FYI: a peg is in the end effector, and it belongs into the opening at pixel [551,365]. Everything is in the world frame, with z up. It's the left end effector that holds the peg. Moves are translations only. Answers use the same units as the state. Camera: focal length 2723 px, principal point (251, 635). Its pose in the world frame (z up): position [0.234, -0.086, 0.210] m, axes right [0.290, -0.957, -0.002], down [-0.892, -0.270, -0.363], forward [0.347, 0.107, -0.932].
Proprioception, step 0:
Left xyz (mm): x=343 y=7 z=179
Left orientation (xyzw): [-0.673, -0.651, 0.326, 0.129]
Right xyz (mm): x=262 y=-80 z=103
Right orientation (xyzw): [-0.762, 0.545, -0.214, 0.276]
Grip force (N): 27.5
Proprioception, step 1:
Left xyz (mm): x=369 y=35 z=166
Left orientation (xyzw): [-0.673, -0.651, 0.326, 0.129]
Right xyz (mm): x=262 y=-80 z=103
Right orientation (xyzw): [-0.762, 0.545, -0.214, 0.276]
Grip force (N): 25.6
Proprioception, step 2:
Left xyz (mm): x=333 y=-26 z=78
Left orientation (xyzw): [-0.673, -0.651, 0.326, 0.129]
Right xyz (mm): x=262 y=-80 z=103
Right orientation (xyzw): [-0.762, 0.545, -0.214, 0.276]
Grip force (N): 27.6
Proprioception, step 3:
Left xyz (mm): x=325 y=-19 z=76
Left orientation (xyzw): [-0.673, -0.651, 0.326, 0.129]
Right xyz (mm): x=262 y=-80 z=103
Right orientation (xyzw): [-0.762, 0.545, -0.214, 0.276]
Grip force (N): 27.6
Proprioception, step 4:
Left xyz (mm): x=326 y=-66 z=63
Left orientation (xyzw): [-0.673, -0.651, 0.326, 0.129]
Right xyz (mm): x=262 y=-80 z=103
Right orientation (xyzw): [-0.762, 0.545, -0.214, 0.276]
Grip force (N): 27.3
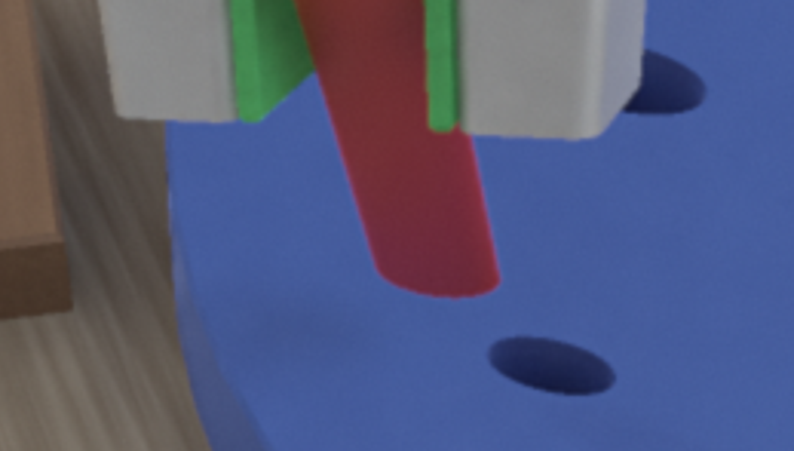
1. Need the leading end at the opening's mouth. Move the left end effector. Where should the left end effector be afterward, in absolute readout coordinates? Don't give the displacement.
x=325 y=-76 z=54

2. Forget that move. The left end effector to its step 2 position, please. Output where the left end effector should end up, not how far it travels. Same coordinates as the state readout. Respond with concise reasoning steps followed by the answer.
Now at x=326 y=-66 z=63
Move by x=7 y=40 z=15
x: 326 + 7 = 333
y: -66 + 40 = -26
z: 63 + 15 = 78
Answer: x=333 y=-26 z=78
